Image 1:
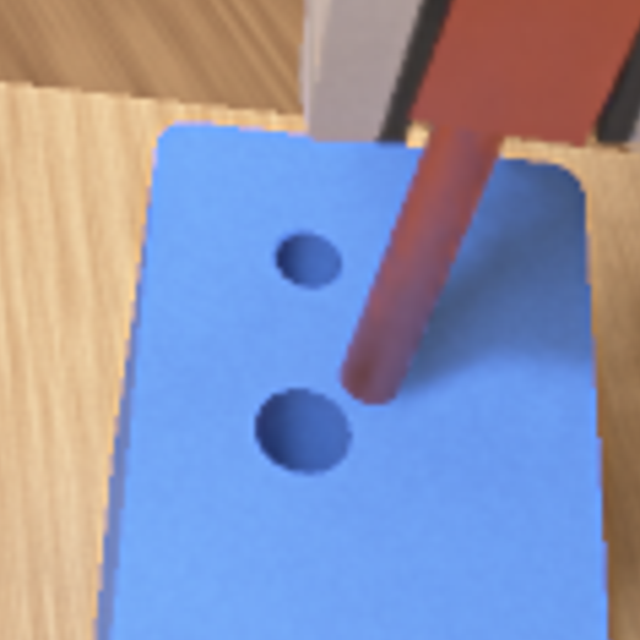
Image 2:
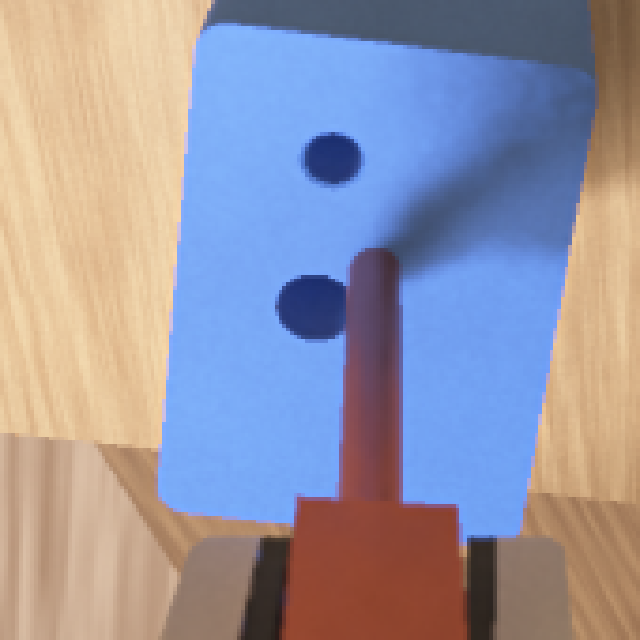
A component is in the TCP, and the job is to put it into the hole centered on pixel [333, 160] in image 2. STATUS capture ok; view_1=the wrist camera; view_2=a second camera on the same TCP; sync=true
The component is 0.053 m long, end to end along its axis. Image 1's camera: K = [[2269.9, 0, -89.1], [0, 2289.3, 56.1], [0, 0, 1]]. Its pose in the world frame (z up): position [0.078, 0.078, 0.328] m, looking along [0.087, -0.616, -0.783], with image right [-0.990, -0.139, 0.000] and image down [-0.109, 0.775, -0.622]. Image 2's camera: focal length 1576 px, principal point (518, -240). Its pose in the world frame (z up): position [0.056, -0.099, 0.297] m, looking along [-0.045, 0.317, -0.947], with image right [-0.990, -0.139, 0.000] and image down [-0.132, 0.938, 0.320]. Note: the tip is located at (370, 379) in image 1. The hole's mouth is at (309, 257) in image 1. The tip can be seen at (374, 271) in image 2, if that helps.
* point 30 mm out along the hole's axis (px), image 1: (370, 7)
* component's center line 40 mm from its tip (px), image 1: (518, 7)
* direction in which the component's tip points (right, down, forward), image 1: [-0.08, 0.67, 0.74]
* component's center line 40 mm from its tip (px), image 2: (367, 636)
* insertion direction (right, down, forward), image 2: [0.00, -0.32, 0.95]
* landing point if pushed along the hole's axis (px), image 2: (375, 268)
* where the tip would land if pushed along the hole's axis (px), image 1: (369, 381)
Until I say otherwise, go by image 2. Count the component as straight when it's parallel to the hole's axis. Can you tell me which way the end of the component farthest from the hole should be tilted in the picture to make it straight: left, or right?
Left
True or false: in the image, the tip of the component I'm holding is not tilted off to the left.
False
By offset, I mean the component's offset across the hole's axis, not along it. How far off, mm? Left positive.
-5.1 mm
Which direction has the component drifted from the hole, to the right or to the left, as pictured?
It has drifted to the right.
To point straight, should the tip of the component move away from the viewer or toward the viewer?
toward
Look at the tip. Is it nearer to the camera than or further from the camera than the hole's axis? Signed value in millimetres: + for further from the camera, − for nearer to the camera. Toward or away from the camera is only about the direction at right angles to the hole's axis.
10.2
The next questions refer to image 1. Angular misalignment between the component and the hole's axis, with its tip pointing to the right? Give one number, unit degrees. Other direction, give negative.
-3
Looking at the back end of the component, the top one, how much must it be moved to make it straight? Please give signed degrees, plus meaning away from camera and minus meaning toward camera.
-5°
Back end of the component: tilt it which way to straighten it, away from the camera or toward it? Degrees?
Toward the camera, 5°
